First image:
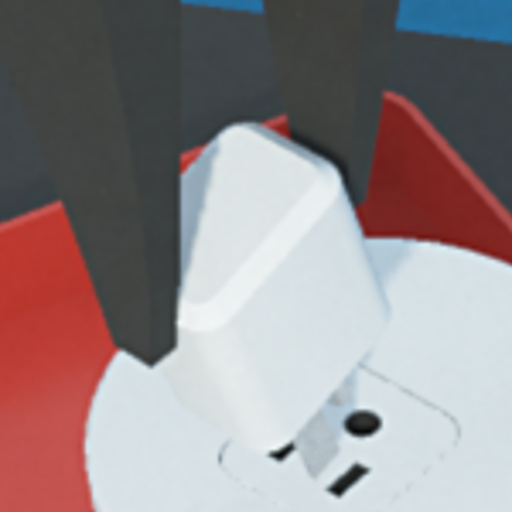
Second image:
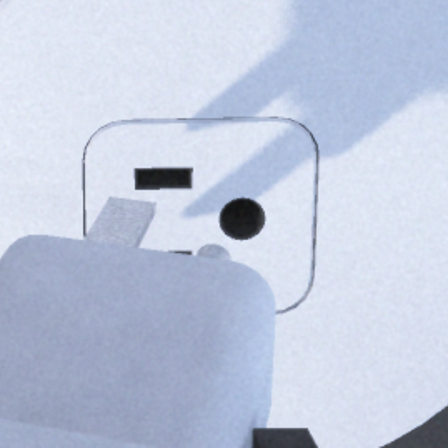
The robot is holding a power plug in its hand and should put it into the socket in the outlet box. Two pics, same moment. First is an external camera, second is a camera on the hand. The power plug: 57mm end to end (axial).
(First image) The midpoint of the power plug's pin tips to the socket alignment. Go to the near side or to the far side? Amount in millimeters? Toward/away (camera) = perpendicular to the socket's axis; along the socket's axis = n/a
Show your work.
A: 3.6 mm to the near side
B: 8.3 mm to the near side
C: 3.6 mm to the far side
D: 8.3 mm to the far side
The first image: tip at (316, 421), socket at (339, 444)
The second image: tip at (170, 252), socket at (200, 219)
Let g be the gap along the axis, d the offset away from the first image's camera, and s the offset to the right in the first image
s ≈ -3.4 mm
In the first image it looks 3.8 mm out along the axis: 0.7 g + 0.72 d = 3.8
In the second image it looks 3.2 mm out along the axis: 0.45 g - 0.47 d + 0.76 s = 3.2
Solving: g = 9.1 mm, d = -3.6 mm
So: C
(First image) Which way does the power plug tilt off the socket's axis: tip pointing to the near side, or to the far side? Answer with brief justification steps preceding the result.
Tip at (316, 421)
50 mm back along its center line: (232, 243)
If it were straight, that would be at (295, 178)
The difference has a component of 47.4 px to the near side
At about 4.59 px/mm, that's 47.4 / 4.59 = 10.3 mm
Its rear end leans asin(10.3 / 50) = 12° that way, so its tip points to the far side
So: far side
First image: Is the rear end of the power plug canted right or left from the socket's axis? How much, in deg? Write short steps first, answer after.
Tip at (316, 421)
50 mm back along its center line: (232, 243)
If it were straight, that would be at (295, 178)
The difference has a component of 67.6 px left
At about 6.94 px/mm, that's 67.6 / 6.94 = 9.7 mm
Its rear end leans asin(9.7 / 50) = 11° that way, so its tip points right
So: left, 11 deg
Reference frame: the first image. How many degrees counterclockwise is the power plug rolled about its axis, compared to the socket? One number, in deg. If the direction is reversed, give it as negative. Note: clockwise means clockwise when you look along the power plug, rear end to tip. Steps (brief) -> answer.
Across its tip, its midline runs from (283, 459) to (348, 384)
Matched to the socket, that would run from (284, 460) to (347, 383)
So it's rolled about 1° clockwise
So: -1
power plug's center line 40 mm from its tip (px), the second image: (88, 437)
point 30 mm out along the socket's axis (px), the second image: (228, 336)
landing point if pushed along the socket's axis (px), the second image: (164, 221)
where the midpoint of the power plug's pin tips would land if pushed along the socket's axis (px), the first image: (319, 461)
